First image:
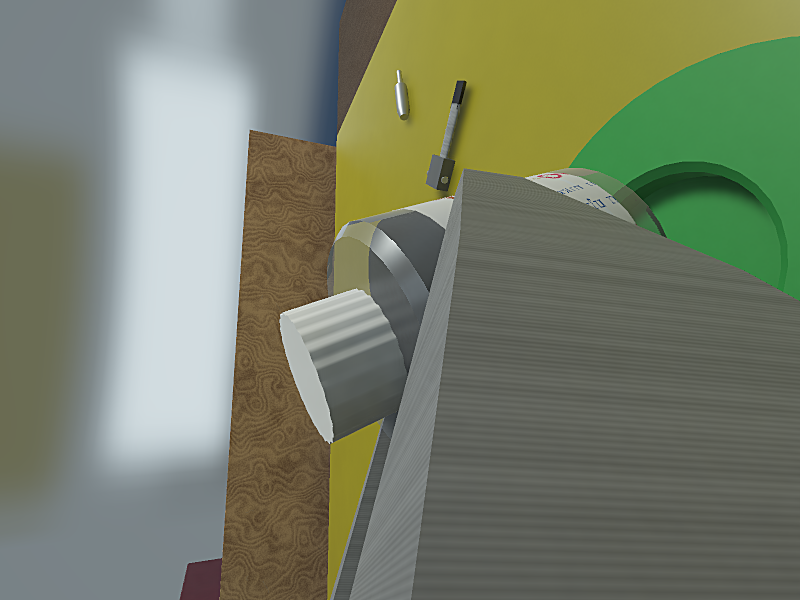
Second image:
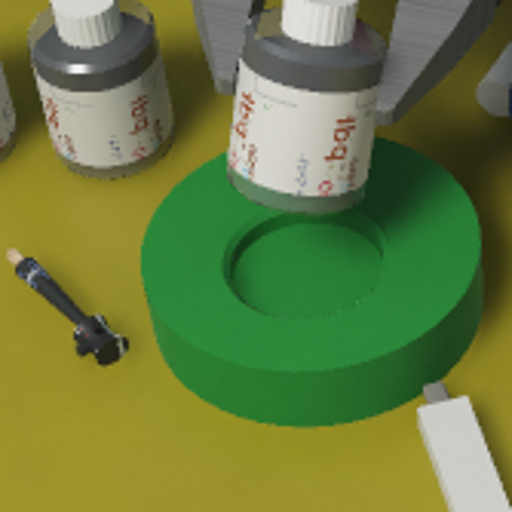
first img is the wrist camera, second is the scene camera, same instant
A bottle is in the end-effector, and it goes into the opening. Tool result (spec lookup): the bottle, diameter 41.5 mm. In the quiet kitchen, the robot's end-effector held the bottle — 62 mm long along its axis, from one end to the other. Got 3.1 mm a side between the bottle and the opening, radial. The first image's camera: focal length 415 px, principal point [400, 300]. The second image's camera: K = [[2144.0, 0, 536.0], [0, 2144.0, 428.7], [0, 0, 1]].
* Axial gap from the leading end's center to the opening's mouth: 27.4 mm
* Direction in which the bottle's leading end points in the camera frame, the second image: [-0.18, 0.84, 0.51]
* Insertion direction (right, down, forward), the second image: [0.02, 0.65, 0.76]
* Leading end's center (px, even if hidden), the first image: [578, 266]
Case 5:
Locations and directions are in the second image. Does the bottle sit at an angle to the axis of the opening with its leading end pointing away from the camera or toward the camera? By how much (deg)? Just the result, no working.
Toward, 17°
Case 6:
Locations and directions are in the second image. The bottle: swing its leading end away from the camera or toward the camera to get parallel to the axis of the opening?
Away
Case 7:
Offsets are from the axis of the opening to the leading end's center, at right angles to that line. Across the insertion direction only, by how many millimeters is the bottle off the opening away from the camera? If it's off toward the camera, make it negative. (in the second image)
+3.1 mm
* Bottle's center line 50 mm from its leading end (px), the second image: [316, 30]
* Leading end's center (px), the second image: [295, 186]
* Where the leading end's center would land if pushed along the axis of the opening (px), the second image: [304, 251]
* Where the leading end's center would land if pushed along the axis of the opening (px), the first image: [667, 277]
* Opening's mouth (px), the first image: [657, 270]
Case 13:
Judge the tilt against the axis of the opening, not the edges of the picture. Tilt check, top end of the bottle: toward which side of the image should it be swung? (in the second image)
Left
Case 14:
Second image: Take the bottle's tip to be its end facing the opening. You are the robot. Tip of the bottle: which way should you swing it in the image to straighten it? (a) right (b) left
a
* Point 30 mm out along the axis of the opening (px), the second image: [296, 187]
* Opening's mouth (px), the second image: [306, 258]
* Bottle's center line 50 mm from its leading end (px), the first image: [373, 350]
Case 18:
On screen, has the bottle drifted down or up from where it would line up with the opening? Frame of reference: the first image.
Down
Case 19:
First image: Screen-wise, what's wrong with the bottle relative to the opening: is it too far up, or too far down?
It's too far down on the screen.
